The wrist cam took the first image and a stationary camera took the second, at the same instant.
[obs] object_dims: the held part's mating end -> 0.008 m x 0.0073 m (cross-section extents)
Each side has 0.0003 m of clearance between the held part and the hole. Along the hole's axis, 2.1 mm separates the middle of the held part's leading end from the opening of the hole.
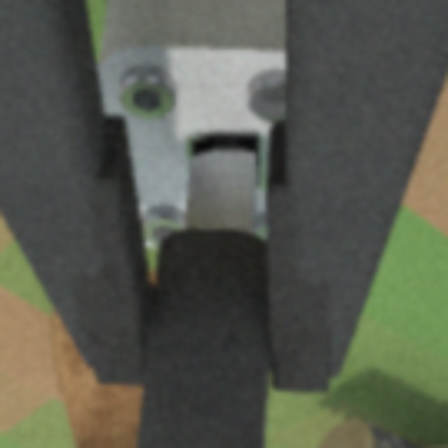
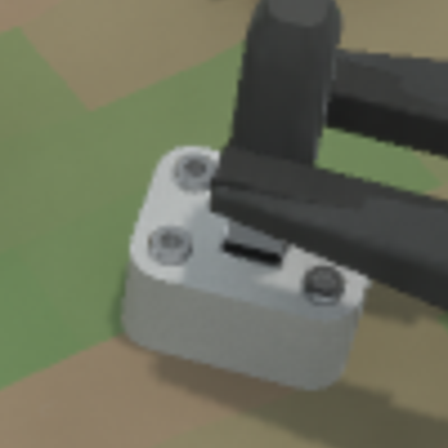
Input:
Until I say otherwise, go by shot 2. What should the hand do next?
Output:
It's lined up and straight, so slide it straight in.
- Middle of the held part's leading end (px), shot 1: [224, 174]
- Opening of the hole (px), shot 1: [226, 160]
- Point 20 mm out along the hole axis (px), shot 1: [213, 306]
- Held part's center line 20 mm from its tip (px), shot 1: [212, 321]
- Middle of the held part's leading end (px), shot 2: [259, 228]
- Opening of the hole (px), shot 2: [256, 237]
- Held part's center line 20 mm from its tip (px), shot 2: [275, 139]
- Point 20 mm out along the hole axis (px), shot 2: [272, 148]
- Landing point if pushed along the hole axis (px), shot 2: [257, 237]
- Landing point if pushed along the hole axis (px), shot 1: [225, 159]
